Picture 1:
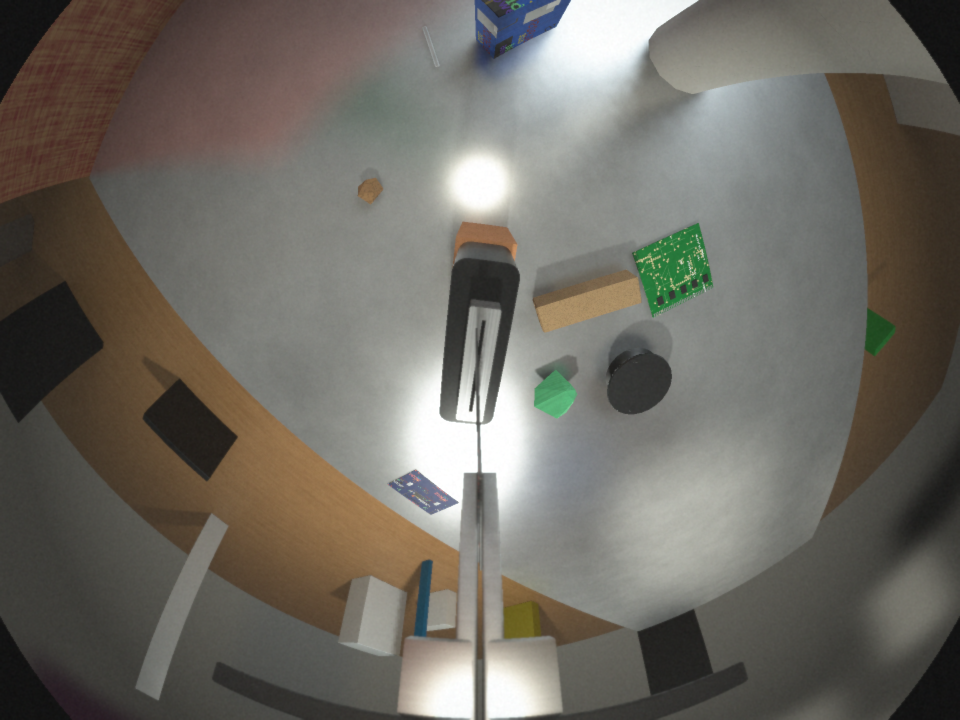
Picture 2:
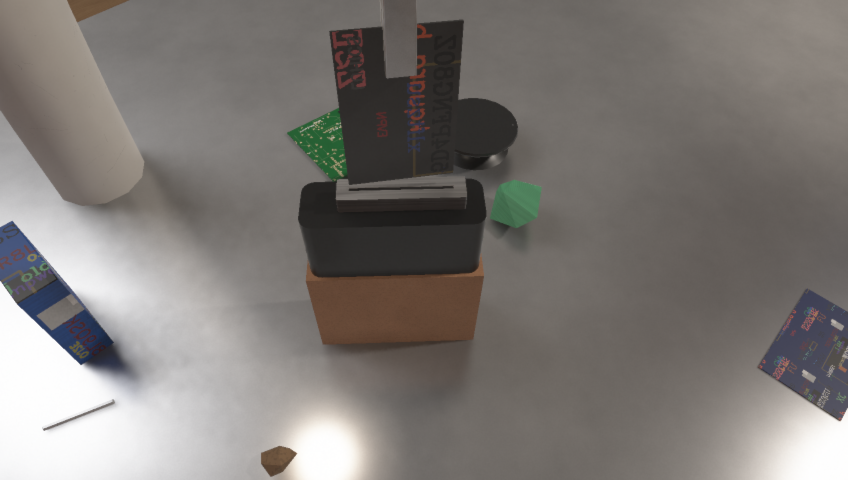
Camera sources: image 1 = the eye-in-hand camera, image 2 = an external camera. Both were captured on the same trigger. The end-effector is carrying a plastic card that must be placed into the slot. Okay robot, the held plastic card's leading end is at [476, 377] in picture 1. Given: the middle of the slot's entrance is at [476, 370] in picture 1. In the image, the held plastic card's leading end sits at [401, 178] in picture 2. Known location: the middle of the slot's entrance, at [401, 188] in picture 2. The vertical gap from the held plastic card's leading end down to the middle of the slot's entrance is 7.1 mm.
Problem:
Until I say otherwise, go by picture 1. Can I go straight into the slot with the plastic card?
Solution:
No. Twist the plastic card 7° clockwise, as seen from its tail end. Then push it straight in.
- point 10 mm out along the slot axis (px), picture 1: [476, 381]
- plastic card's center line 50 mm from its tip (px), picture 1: [478, 451]
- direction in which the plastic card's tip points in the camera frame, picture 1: [-0.02, -0.50, 0.87]
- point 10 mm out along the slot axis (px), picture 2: [401, 174]
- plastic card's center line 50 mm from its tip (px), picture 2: [399, 99]
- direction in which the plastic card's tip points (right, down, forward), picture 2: [-0.01, 0.63, 0.78]
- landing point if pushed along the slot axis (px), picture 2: [401, 188]
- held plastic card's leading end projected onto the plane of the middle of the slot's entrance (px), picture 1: [476, 370]
